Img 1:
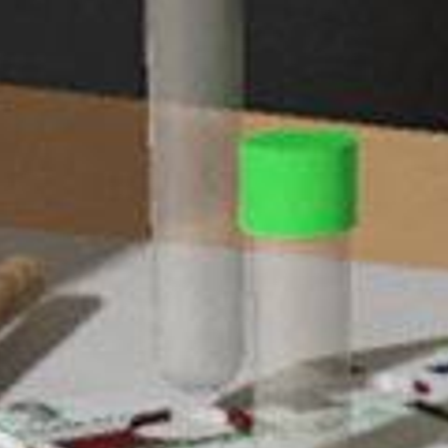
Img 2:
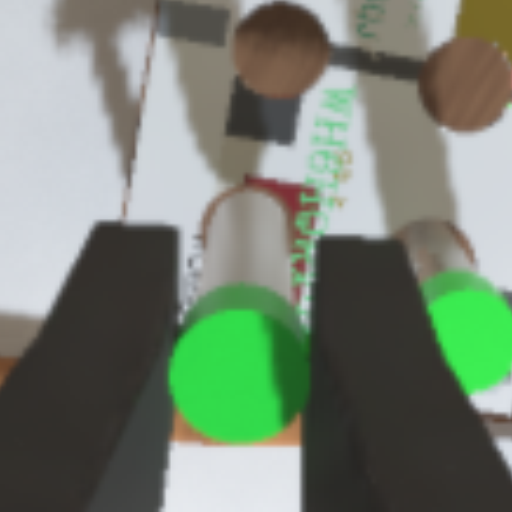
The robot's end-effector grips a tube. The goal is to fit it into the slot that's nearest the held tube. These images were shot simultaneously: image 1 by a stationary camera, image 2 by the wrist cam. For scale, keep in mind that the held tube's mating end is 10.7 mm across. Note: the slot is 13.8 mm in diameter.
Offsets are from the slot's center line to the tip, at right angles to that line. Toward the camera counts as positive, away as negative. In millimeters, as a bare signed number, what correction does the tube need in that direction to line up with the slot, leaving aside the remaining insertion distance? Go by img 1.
1
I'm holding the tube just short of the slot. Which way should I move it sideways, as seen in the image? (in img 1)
Left.
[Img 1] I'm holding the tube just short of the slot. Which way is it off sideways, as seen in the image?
Right.
